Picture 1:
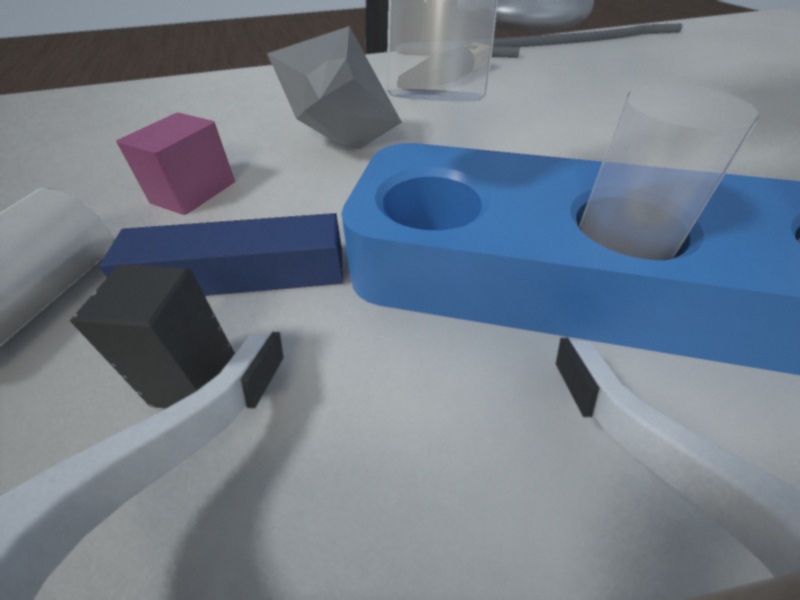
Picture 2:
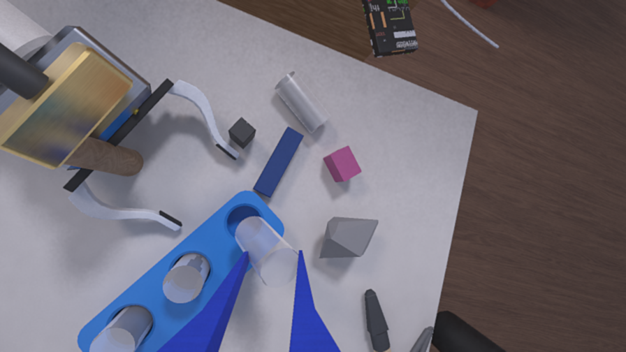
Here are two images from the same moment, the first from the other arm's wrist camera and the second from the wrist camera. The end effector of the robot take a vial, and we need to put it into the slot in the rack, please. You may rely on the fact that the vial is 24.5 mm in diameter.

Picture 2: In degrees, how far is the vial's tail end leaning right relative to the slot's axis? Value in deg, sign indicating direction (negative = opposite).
17
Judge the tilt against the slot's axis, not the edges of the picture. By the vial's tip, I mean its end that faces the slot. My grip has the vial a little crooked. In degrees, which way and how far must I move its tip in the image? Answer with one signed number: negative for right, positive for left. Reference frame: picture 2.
-17°
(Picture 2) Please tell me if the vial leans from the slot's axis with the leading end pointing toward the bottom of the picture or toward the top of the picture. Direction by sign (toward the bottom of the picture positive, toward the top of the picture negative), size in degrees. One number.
-16
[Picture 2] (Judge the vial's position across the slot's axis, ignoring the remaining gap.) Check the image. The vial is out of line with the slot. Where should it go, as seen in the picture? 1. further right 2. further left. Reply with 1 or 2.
2
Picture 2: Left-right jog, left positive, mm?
5 mm
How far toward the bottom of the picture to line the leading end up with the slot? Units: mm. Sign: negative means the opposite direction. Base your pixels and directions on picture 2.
-4
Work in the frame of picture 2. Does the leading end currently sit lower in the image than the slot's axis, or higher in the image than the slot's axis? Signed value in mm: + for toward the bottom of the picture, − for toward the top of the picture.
4
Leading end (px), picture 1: (436, 98)
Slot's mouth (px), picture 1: (432, 195)
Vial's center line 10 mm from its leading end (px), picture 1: (439, 51)
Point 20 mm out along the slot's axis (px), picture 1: (435, 123)
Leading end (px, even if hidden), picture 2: (251, 231)
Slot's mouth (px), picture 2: (244, 223)
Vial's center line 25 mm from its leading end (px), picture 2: (263, 246)
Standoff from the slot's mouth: 24 mm
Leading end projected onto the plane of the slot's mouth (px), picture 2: (250, 227)
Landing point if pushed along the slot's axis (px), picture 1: (432, 184)
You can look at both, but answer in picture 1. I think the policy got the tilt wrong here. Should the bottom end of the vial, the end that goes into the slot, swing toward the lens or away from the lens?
away
